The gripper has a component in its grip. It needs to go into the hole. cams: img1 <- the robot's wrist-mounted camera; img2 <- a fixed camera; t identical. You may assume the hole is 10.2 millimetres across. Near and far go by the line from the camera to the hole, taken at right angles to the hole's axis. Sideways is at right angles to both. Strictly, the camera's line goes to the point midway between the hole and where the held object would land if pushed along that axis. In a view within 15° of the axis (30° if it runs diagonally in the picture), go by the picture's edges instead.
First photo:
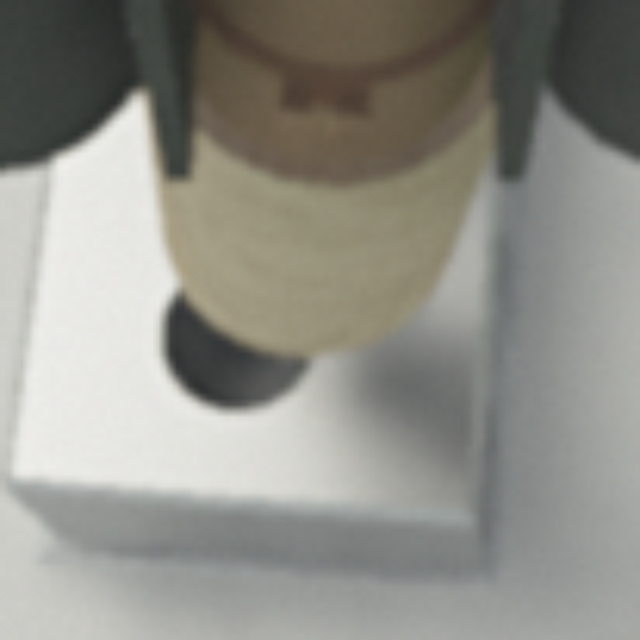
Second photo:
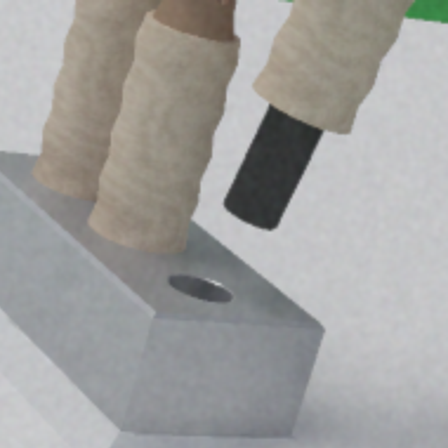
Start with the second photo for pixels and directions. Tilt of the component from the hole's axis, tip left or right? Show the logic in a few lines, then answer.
Tip at (249, 216)
30 mm back along its center line: (340, 28)
If it were straight, that would be at (308, 17)
The difference has a component of 33.4 px right
At about 7.05 px/mm, that's 33.4 / 7.05 = 4.7 mm
Its rear end leans asin(4.7 / 30) = 9° that way, so its tip points left
Answer: Left
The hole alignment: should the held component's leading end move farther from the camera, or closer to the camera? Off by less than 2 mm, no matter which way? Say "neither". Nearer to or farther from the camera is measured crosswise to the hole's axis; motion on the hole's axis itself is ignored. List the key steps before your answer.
The second photo: tip at (249, 216), hole at (200, 288)
The first photo: tip at (300, 276), hole at (238, 334)
Let g be the gap along the axis, d the offset away from the second photo's camera, and s the offset to the right in the second photo
s ≈ 3.9 mm
In the second photo it looks 12.0 mm out along the axis: 0.95 g + 0.3 d = 12.0
In the first photo it looks 4.8 mm across the axis (right is positive): 0.91 d + 0.4 s = 4.8
Solving: g = 11.5 mm, d = 3.6 mm
Answer: Closer
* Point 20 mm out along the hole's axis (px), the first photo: (191, 238)
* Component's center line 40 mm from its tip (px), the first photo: (323, 81)
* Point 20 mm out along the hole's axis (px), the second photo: (238, 160)
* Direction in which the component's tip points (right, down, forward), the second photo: [-0.40, 0.81, 0.43]
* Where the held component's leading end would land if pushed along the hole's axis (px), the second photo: (227, 288)
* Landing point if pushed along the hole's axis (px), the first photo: (319, 329)
